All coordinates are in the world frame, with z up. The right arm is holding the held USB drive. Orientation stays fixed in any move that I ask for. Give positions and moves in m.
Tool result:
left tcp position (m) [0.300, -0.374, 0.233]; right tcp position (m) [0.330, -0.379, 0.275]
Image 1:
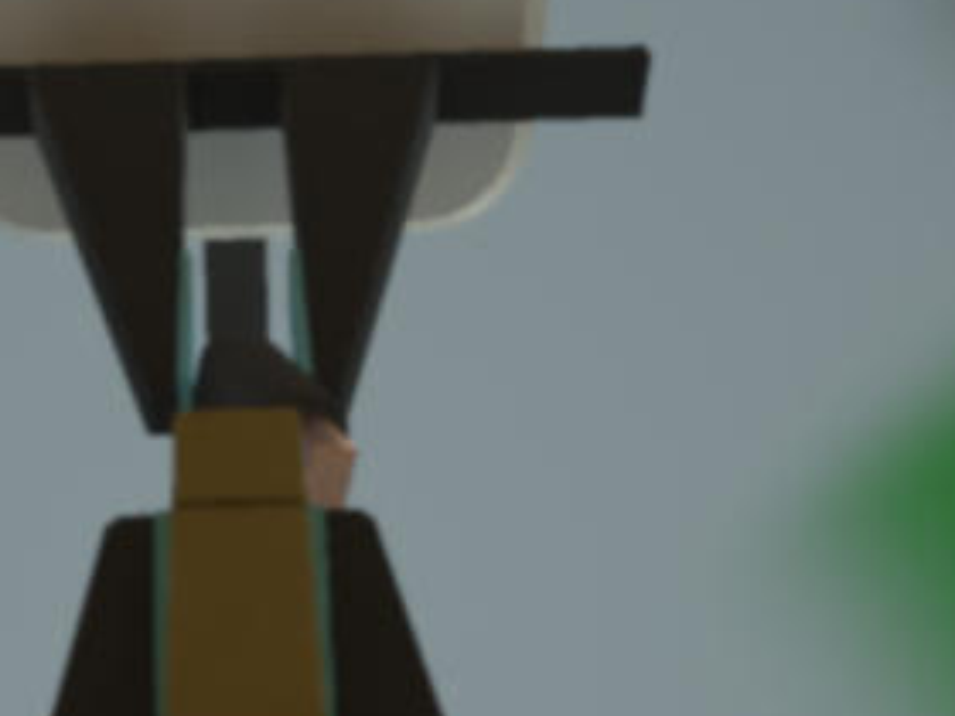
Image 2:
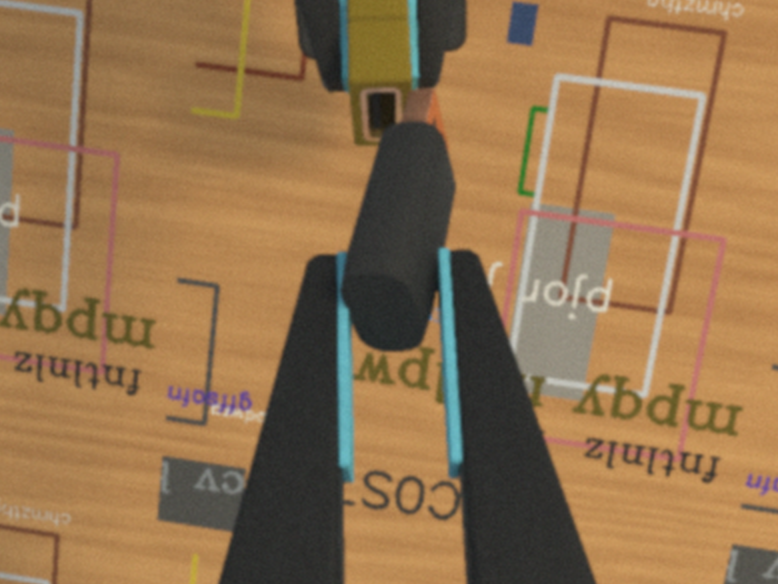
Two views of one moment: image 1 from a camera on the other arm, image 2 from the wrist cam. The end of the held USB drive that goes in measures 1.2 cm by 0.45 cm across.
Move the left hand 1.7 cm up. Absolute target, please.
[0.300, -0.374, 0.250]
